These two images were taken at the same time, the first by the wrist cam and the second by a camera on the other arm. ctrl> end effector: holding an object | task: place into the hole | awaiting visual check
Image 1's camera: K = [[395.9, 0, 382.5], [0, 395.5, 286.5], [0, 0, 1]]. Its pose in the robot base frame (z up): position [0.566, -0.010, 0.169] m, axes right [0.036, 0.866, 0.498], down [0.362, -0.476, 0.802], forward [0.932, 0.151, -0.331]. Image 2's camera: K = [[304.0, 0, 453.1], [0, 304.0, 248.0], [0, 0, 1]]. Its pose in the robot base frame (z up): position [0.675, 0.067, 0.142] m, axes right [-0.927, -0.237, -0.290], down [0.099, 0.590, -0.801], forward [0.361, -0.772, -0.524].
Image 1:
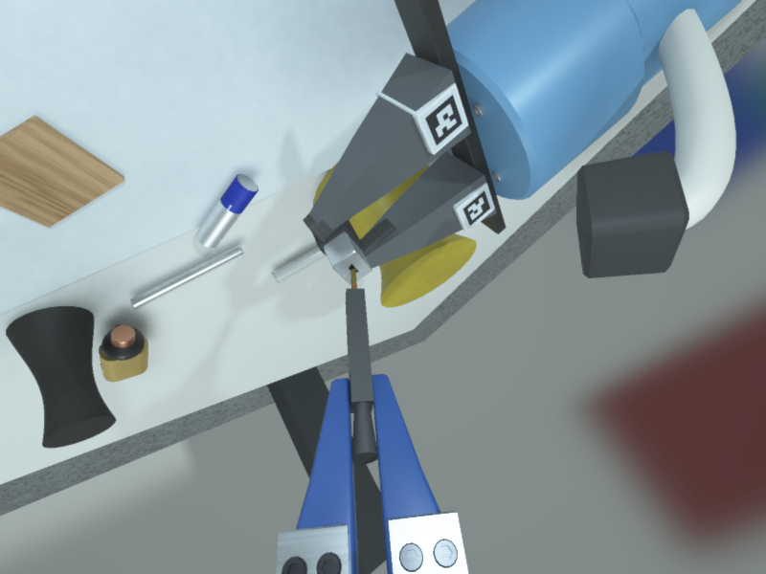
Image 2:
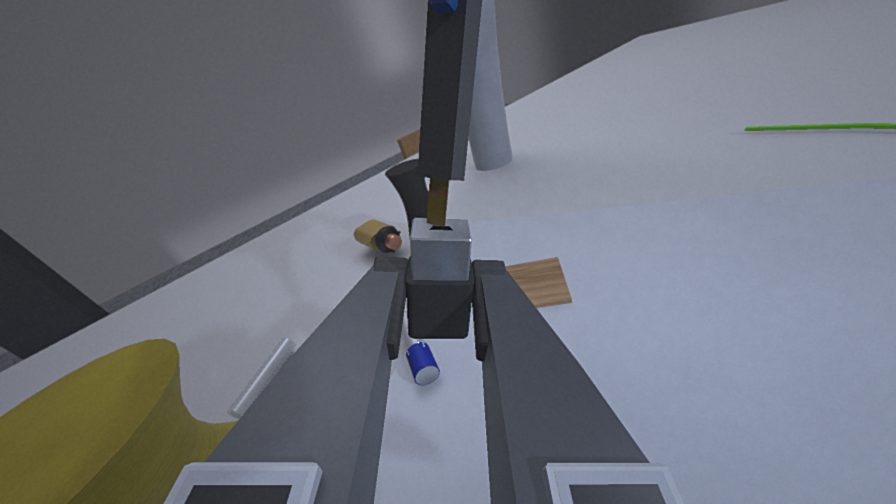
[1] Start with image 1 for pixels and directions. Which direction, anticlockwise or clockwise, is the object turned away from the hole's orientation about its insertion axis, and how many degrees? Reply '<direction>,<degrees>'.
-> clockwise,32
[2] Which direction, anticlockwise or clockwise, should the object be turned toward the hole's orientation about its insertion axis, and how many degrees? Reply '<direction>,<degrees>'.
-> anticlockwise,32
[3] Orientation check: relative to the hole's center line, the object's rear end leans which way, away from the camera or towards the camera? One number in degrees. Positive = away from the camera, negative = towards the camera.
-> 0
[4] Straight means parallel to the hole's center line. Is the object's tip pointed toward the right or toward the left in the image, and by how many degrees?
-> Toward the right, 17°
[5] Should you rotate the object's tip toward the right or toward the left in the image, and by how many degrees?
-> Toward the left, 17°
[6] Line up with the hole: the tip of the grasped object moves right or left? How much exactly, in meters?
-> right, 0.001 m
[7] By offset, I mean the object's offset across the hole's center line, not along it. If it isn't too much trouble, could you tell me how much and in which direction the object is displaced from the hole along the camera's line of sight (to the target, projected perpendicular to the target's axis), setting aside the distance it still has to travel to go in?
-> 1 mm away from the camera
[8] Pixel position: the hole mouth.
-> [353, 269]
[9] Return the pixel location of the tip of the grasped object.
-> [353, 272]
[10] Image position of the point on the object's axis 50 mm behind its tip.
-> [361, 396]
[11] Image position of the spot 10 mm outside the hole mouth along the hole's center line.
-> [362, 287]
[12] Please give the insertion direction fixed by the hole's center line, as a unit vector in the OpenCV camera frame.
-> [-0.38, -0.68, 0.62]
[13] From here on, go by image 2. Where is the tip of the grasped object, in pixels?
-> [437, 224]
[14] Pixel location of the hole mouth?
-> [441, 228]
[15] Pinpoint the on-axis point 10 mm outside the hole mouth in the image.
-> [442, 190]
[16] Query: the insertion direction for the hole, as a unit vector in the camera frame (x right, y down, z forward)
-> [-0.05, 0.84, 0.54]
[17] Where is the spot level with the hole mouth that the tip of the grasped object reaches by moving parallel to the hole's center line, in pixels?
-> [437, 226]
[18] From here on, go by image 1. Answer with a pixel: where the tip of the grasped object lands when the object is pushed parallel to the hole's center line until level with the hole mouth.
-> [352, 271]
